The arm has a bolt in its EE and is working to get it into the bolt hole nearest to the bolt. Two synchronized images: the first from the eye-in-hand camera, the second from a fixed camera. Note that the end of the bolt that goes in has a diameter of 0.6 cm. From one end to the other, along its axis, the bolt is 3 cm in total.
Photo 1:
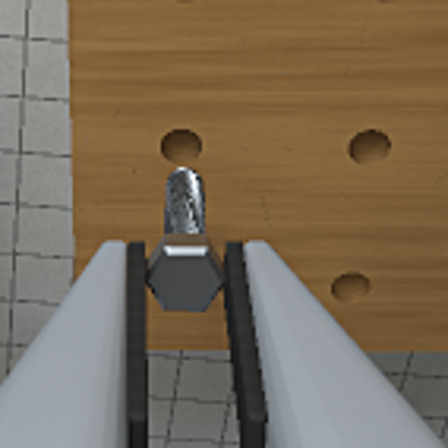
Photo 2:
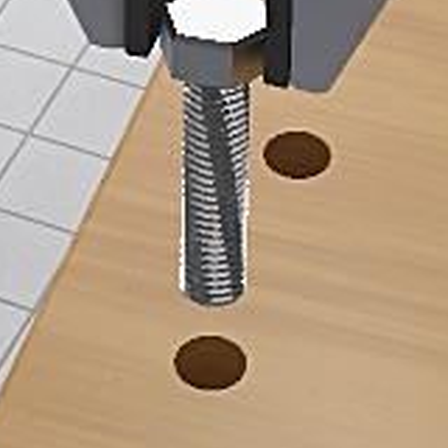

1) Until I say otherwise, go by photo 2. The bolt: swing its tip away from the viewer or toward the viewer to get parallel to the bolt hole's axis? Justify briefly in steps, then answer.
If it were straight, the bolt would be seen about 42° from end-on
It's seen about 52° from end-on
Its rear end leans 52 - 42 = 10° away from the viewer, so its tip points toward the viewer
Answer: Away
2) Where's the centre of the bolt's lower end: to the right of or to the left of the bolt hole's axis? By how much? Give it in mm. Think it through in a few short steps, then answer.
Tip at (212, 288), bolt hole at (210, 362)
Gap along the axis ≈ 10.7 mm
Pushed straight in, it lands at (211, 364)
Its miss has a component of 1.1 px to the right
Scale that way ≈ 10.56 px/mm
Offset = 1.1 / 10.56 = 0.1 mm
Answer: Right, 0.1 mm
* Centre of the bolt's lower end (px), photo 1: (184, 184)
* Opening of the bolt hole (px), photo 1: (181, 146)
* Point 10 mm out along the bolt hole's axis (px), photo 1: (183, 181)
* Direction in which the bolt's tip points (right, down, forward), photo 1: [0.05, -0.33, 0.94]
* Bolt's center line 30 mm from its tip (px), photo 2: (218, 14)
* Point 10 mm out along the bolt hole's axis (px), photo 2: (211, 292)
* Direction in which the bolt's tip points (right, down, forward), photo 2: [0.04, 0.84, 0.55]
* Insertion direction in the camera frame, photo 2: [0.06, 0.73, 0.68]
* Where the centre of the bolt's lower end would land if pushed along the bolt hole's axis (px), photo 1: (182, 147)
